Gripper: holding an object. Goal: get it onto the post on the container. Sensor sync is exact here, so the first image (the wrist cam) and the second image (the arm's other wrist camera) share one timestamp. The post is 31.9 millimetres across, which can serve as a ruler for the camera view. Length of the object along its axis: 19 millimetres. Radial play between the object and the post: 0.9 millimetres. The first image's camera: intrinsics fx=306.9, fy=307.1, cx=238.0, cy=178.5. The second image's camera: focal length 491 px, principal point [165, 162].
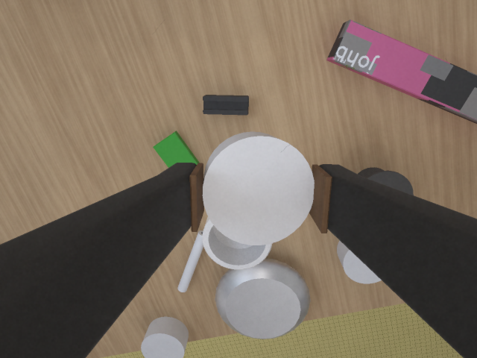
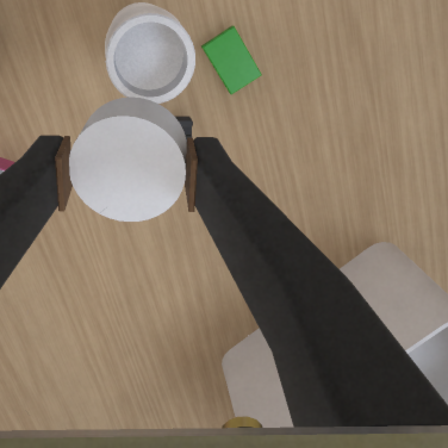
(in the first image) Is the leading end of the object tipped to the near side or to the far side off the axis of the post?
far side
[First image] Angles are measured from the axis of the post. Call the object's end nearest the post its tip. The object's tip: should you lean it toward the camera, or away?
toward
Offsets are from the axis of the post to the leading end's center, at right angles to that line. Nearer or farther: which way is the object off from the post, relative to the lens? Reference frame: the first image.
Nearer
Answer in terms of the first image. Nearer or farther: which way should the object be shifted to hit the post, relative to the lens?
Farther
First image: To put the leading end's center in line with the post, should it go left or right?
left
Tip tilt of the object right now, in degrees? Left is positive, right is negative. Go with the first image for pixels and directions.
+7.6°
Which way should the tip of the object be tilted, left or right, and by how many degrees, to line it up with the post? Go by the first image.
Right, 7.6 degrees
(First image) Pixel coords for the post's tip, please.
[237, 240]
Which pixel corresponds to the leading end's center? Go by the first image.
[251, 180]
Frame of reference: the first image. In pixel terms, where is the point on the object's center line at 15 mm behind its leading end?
[257, 189]
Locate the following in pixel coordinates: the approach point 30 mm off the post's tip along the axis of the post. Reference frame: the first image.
[232, 284]
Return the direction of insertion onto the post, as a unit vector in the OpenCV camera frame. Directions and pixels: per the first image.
[0.05, -0.33, 0.94]
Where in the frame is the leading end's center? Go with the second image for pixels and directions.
[134, 147]
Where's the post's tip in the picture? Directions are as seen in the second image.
[151, 60]
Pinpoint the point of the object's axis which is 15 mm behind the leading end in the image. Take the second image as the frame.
[128, 165]
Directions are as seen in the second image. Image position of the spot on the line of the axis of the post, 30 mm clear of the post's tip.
[155, 73]
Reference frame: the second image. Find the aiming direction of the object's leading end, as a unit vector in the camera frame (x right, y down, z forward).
[0.07, -0.43, 0.90]
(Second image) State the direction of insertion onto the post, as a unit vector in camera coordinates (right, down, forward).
[-0.08, -0.32, 0.94]
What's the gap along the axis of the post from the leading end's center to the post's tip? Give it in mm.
4.5 mm
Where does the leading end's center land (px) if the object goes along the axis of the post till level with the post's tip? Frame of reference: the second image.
[133, 144]
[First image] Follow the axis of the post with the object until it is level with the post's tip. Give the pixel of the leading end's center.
[252, 176]
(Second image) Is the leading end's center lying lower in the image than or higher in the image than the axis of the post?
lower
